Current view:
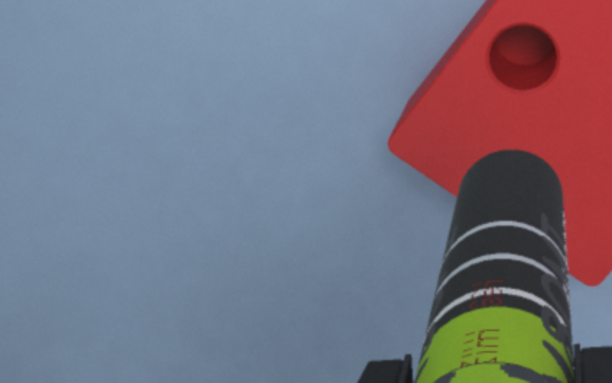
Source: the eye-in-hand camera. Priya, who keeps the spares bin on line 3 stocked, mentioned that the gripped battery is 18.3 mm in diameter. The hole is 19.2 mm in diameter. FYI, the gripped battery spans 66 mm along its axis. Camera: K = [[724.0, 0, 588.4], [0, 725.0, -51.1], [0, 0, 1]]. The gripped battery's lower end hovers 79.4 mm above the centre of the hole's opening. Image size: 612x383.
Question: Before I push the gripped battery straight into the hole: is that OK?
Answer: Yes. It's lined up and straight, so guide it straight in.
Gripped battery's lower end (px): [510, 197]
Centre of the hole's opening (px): [523, 58]
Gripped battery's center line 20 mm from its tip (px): [505, 264]
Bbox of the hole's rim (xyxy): [488, 25, 557, 91]
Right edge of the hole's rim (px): [556, 61]
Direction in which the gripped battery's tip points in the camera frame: [-0.07, -0.15, 0.99]
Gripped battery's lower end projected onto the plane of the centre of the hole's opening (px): [523, 59]
